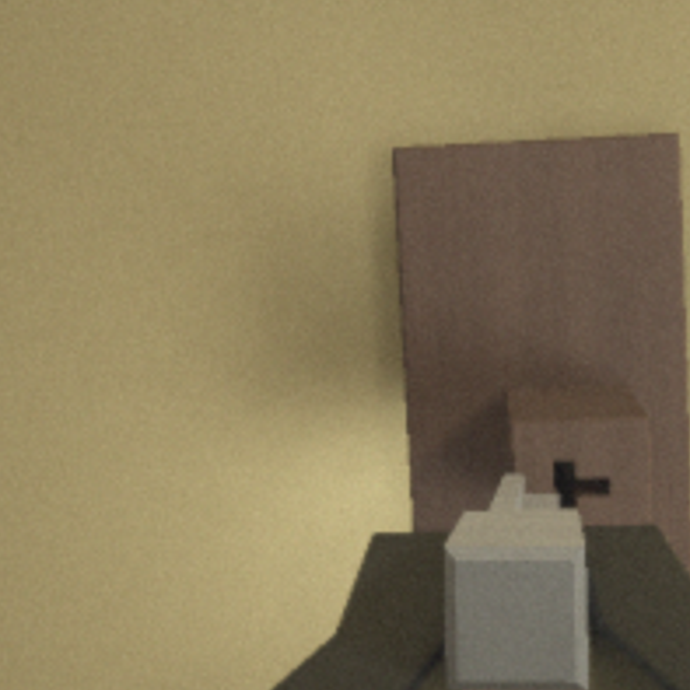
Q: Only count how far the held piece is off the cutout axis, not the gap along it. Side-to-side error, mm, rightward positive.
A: -8.2 mm
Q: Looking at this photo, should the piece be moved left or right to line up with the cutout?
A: It should be moved right.
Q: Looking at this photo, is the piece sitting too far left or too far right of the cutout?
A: It's sitting too far left.
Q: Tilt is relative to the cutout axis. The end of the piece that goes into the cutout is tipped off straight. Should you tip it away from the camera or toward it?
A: toward
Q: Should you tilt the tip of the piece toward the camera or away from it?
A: toward
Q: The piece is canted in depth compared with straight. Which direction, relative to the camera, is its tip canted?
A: Away from the camera
